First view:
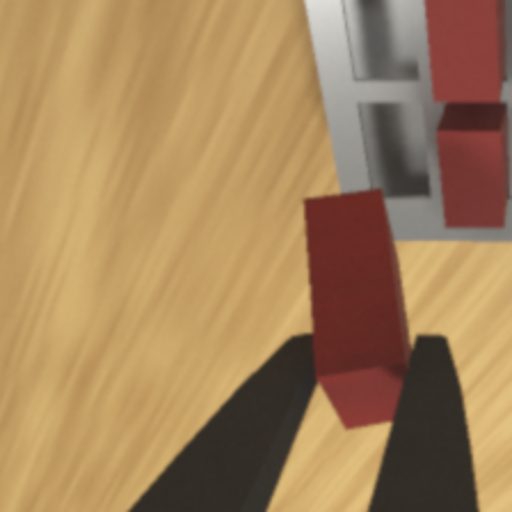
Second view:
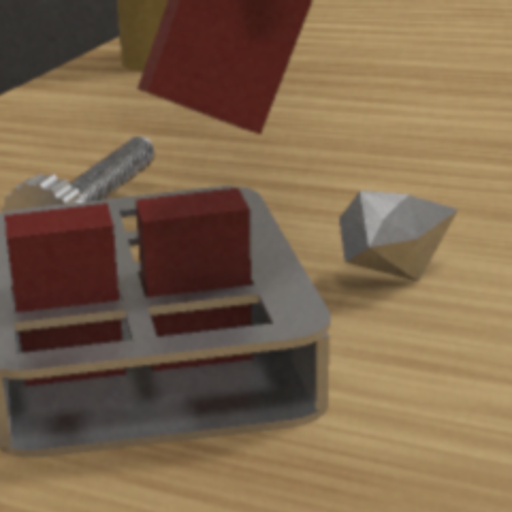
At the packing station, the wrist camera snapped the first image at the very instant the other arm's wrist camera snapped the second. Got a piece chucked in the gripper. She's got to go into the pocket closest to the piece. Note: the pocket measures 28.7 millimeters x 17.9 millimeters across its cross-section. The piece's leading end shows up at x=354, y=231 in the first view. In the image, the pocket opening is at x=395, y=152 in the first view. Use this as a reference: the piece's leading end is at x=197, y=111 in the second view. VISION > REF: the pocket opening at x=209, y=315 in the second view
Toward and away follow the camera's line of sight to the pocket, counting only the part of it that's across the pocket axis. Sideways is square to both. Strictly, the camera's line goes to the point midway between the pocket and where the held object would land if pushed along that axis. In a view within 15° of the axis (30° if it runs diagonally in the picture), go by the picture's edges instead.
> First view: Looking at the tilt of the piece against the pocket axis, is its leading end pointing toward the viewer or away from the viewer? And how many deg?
toward, 17°

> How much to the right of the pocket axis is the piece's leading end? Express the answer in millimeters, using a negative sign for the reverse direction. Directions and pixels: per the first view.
-1

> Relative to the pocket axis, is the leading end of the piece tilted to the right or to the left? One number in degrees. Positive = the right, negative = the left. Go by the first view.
-24

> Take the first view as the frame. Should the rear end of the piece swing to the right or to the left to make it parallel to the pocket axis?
left
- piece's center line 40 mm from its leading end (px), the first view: x=372, y=389
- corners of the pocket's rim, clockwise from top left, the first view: x=357, y=102, x=421, y=102, x=431, y=198, x=372, y=198
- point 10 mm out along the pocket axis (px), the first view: x=389, y=166
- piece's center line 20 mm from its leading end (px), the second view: x=230, y=22
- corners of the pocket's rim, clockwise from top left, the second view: x=147, y=307, x=259, y=293, x=273, y=323, x=156, y=337
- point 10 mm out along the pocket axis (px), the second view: x=207, y=277
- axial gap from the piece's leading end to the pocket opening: 51 mm
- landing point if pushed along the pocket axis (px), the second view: x=205, y=316
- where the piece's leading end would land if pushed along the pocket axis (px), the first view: x=394, y=149

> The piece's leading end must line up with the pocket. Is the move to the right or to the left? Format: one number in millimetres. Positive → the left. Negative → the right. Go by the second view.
-1
